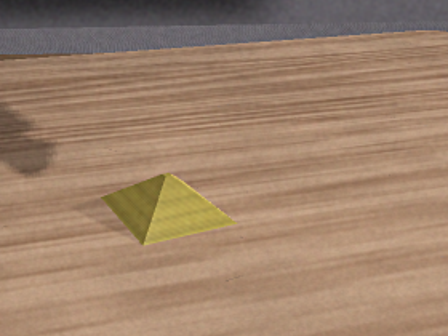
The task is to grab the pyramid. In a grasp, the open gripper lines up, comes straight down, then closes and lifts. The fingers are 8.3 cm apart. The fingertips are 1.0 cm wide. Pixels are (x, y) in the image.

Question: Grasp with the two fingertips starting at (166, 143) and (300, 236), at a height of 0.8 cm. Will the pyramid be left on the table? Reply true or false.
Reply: true
